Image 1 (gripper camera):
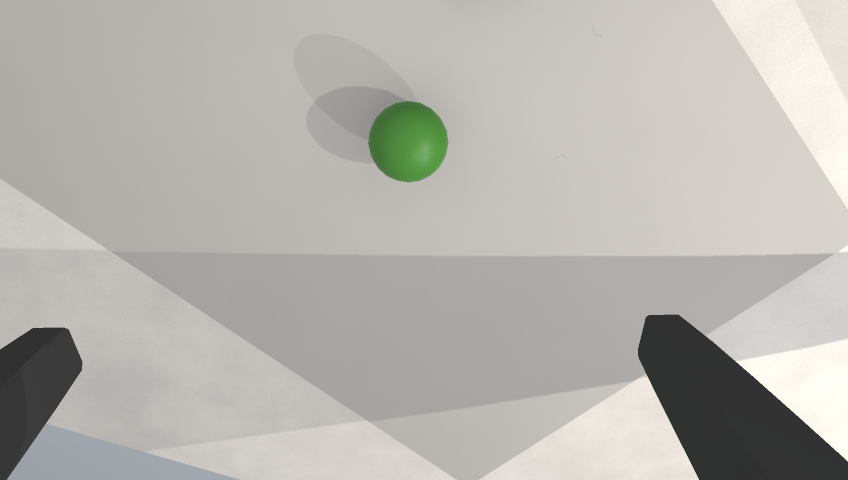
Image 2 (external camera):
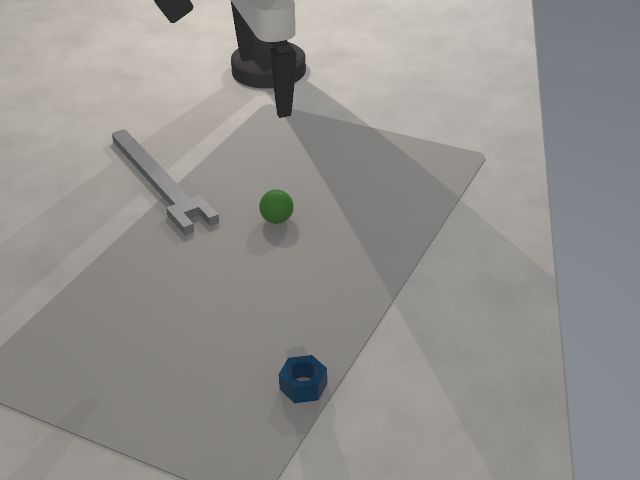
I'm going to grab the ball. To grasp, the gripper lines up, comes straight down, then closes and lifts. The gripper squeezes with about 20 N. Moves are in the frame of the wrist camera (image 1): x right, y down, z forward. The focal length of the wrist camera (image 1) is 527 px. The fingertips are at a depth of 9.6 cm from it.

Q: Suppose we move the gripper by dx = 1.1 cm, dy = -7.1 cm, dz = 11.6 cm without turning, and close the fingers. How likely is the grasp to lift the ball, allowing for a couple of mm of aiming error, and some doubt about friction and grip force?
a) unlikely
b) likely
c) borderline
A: c

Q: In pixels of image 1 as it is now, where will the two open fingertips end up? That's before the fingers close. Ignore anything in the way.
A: (294, 109) and (550, 106)

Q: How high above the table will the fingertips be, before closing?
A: 1.2 cm

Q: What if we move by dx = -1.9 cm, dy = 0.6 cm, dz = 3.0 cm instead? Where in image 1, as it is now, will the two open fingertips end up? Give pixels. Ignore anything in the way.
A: (79, 347) and (512, 338)

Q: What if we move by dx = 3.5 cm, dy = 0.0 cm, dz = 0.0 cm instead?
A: (268, 345) and (830, 333)

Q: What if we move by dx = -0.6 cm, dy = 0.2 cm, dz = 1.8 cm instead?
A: (100, 338) and (578, 328)

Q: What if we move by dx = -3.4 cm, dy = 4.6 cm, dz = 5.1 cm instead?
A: (75, 475) and (445, 466)

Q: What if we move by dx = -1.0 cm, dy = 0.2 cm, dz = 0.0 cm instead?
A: (21, 357) and (588, 345)

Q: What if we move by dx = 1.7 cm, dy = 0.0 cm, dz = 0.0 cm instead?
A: (171, 345) and (735, 333)
